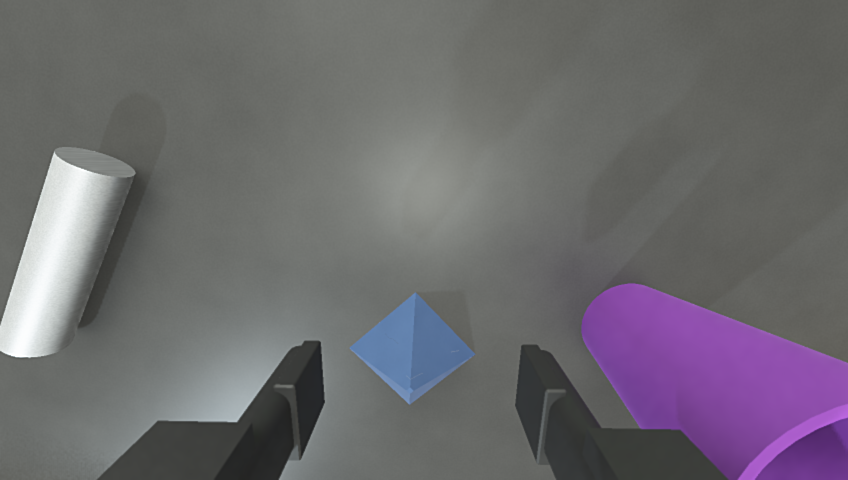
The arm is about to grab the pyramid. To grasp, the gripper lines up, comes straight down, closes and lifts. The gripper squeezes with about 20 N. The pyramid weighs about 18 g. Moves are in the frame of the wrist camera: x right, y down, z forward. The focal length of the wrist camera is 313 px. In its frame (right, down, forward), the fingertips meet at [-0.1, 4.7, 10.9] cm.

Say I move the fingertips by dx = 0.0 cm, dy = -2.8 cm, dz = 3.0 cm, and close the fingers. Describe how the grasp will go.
The fingers miss it, and close on air.
